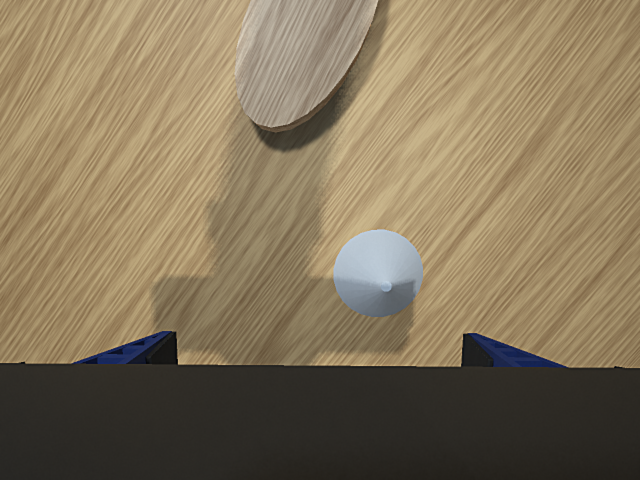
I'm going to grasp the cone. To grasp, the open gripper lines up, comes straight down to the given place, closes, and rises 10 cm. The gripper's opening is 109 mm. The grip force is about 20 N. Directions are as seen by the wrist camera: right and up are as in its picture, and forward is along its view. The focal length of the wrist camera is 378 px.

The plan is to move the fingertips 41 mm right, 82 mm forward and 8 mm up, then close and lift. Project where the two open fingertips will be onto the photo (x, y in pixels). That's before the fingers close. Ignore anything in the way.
(296, 296) and (478, 297)

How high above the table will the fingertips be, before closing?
22 mm

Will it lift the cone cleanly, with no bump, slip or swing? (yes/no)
no

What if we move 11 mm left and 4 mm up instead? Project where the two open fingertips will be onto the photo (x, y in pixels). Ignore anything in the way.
(148, 337) and (433, 339)

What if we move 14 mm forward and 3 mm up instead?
(190, 330) and (449, 332)

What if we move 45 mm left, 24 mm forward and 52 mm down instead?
(97, 448) and (340, 450)

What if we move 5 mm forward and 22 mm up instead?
(182, 288) and (457, 290)
